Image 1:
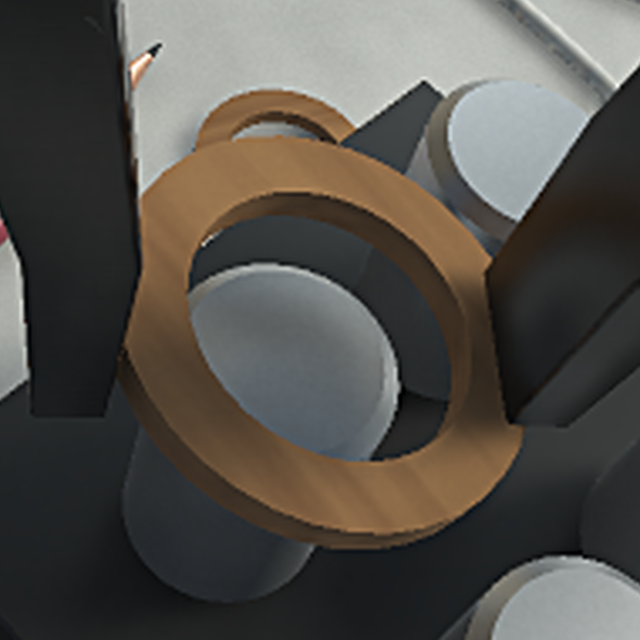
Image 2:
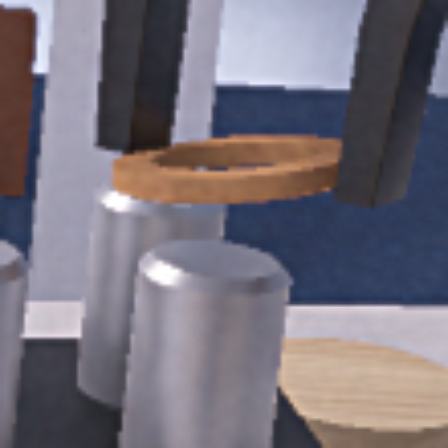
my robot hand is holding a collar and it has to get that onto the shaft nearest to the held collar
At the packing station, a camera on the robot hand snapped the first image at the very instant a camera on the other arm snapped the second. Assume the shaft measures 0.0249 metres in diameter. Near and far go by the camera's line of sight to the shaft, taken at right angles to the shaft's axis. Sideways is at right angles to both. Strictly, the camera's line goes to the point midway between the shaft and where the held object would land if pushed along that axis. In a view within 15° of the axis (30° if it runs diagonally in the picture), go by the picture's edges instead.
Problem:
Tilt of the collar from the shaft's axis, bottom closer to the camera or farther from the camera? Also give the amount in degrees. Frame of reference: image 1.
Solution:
Closer, 5°

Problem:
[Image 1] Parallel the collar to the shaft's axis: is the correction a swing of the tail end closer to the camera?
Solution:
Yes

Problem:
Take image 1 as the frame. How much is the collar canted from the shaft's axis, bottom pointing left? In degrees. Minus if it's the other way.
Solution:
+9

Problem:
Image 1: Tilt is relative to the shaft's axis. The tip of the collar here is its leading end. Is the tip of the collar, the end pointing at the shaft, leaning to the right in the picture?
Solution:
No

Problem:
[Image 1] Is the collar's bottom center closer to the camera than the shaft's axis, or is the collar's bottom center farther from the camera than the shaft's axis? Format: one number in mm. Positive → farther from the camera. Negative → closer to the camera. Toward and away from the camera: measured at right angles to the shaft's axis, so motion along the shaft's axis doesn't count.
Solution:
-4

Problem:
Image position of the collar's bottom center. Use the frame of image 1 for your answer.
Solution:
(317, 342)

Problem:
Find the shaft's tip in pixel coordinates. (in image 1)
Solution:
(284, 359)

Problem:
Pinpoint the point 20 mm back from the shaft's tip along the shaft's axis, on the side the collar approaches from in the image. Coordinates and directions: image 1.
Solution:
(328, 253)

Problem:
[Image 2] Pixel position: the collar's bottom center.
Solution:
(237, 179)

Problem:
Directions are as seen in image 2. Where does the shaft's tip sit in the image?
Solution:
(216, 258)

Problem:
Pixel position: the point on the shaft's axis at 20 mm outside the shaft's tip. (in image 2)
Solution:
(229, 139)

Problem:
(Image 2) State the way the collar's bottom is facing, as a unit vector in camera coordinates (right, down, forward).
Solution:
[0.06, 0.99, 0.11]

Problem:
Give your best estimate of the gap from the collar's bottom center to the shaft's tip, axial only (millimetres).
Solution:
12 mm

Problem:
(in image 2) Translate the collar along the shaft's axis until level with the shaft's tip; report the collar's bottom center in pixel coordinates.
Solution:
(228, 252)

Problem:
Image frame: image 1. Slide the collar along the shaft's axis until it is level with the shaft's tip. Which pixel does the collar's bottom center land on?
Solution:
(289, 402)

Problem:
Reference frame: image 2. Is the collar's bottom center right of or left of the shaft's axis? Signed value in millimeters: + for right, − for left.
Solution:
+2
